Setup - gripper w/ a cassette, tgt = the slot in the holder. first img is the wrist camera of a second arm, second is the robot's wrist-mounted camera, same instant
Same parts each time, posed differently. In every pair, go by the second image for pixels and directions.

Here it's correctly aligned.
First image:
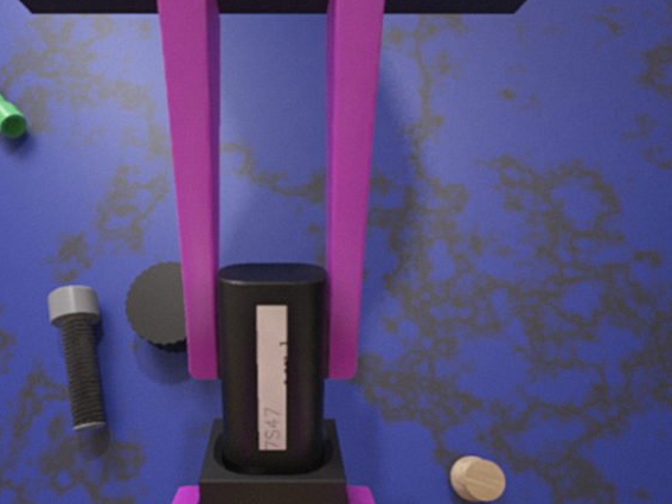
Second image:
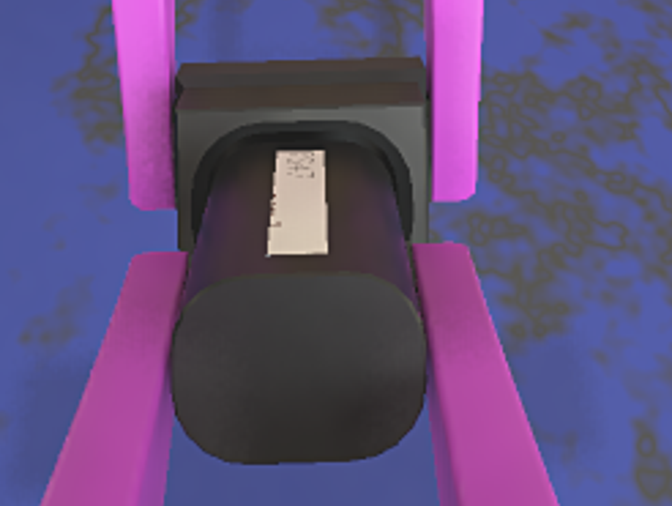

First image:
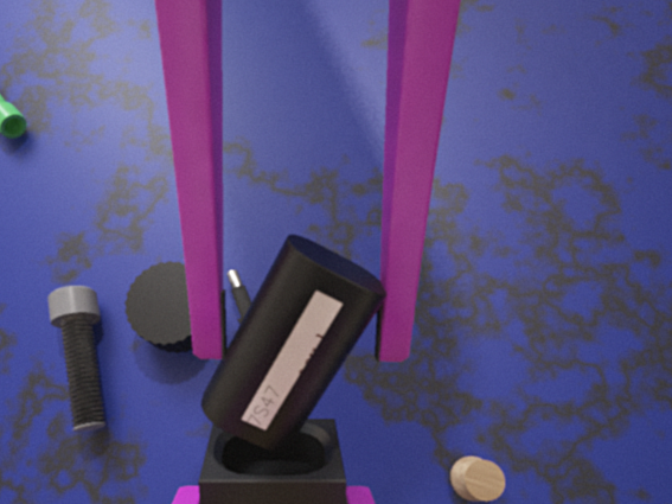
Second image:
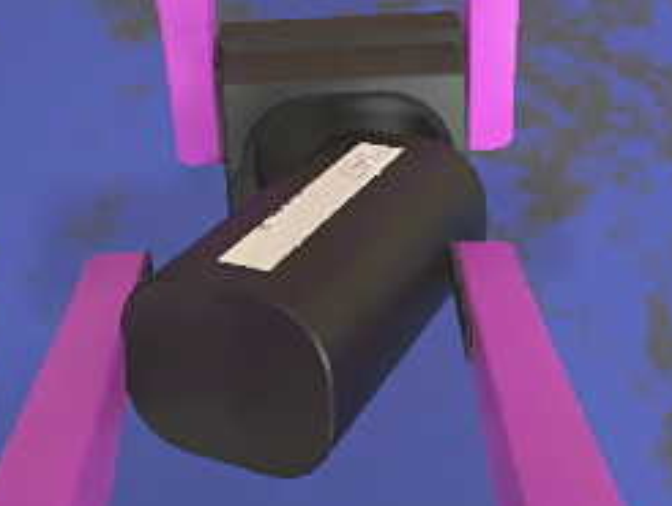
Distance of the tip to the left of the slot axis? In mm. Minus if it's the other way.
-6.4

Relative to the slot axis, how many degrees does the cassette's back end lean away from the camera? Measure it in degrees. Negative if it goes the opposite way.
-6

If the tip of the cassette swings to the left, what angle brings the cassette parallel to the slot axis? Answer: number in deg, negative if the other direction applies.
27

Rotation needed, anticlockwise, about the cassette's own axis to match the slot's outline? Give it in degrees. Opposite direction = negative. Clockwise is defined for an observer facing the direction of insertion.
0

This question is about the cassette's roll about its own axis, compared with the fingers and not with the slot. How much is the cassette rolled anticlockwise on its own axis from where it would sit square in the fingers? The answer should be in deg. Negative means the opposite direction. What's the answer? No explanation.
1
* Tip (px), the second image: (399, 200)

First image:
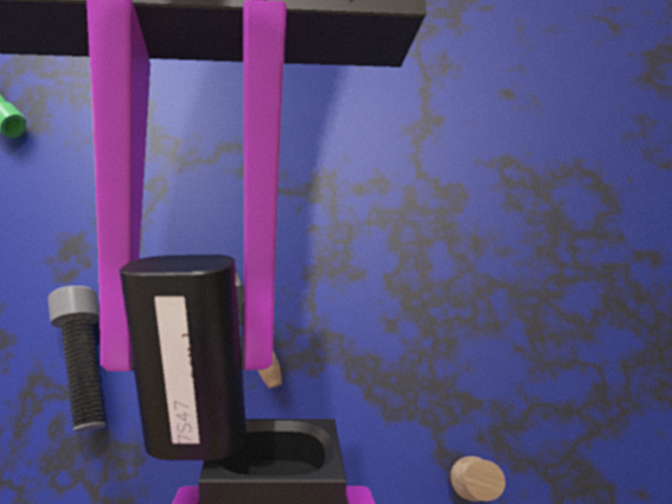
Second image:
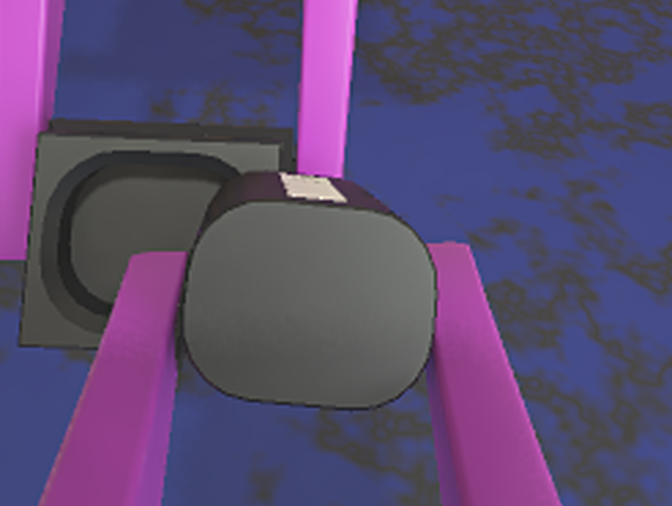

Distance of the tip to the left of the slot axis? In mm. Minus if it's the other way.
-19.0

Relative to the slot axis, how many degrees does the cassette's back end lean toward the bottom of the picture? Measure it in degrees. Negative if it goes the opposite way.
0

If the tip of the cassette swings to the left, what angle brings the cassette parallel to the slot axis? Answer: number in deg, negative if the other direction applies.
-2

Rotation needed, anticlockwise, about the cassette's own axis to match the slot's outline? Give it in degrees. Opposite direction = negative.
4

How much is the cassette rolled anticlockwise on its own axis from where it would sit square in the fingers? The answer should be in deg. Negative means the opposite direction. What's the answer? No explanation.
-7
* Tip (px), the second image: (293, 245)

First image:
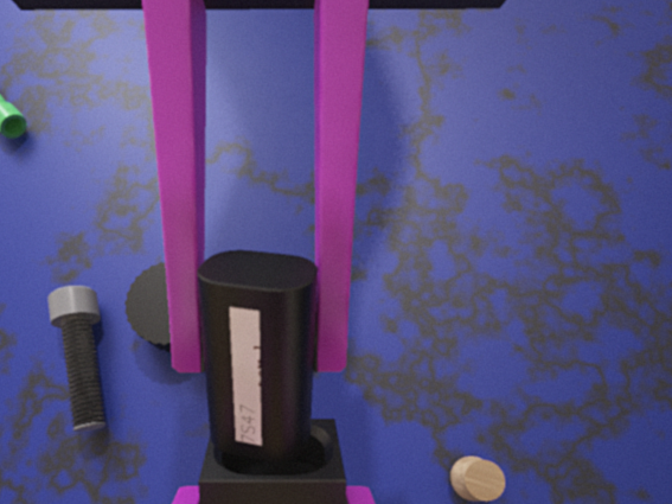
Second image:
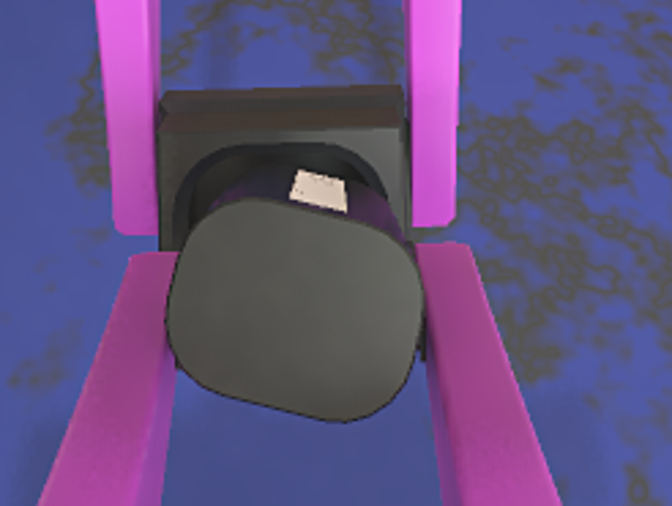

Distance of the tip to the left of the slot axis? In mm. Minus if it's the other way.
-3.2

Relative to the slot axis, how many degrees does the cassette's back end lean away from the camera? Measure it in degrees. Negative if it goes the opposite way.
-10

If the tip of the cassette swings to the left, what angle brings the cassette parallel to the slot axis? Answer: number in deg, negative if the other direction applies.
1

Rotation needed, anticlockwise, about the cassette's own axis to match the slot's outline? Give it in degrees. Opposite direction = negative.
15

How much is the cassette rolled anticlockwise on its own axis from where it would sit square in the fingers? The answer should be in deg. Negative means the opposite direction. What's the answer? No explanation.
-15
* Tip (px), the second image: (305, 242)

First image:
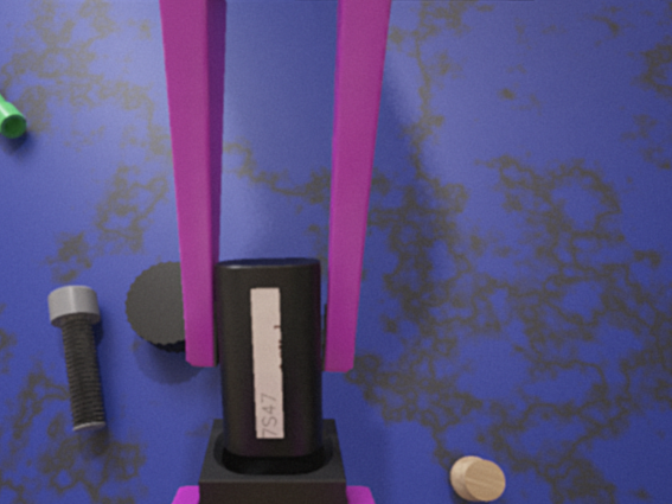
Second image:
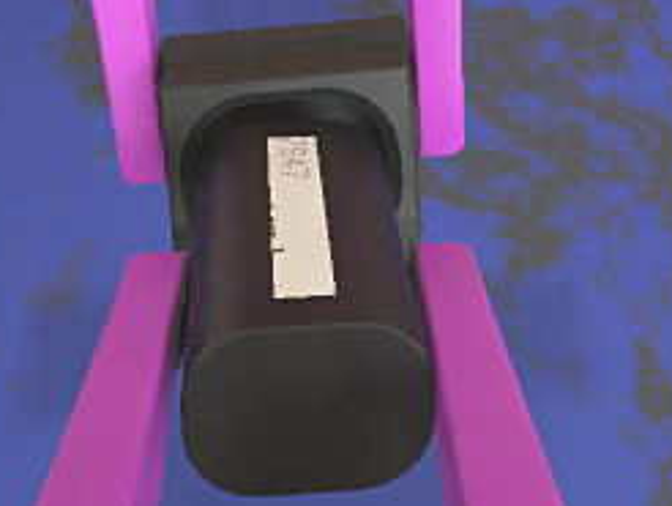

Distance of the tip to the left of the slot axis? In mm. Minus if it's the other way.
0.1

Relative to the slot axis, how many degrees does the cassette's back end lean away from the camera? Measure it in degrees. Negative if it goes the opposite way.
7

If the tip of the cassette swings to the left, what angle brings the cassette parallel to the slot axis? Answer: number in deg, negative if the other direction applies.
-2

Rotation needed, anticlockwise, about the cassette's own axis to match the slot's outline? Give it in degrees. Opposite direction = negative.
3

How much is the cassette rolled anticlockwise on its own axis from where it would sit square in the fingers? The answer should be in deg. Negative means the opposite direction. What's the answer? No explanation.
0
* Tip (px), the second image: (291, 184)
